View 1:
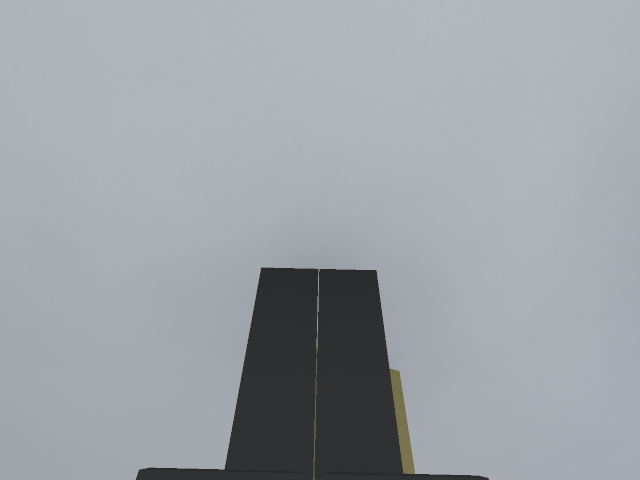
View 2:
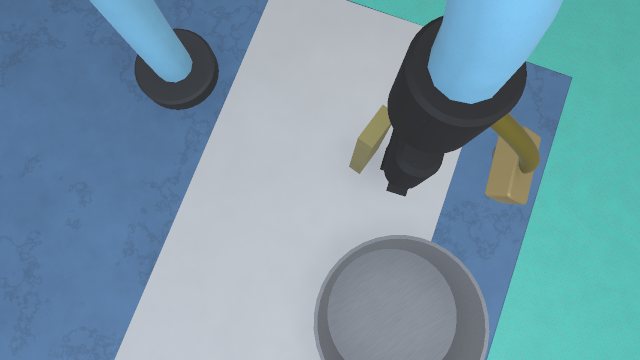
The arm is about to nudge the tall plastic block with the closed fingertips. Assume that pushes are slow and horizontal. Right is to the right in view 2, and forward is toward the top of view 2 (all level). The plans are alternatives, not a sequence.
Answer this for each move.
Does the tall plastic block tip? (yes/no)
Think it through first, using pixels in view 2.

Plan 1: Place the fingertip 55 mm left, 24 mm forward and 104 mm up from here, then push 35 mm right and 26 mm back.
Center of mass: (369, 144)
Path: (346, 109) to (388, 138)
The push is 112 mm up, and the edge of the base is 7 mm past the center of mass.
Tipping takes table friction over about 0.1, and most tables have more.
Answer: yes

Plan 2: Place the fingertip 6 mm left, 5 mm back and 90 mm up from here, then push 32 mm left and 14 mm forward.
Center of mass: (369, 144)
Path: (401, 145) to (364, 129)
The push is 98 mm up, and the edge of the base is 8 mm past the center of mass.
Tipping takes table friction over about 0.1, and most tables have more.
Answer: yes
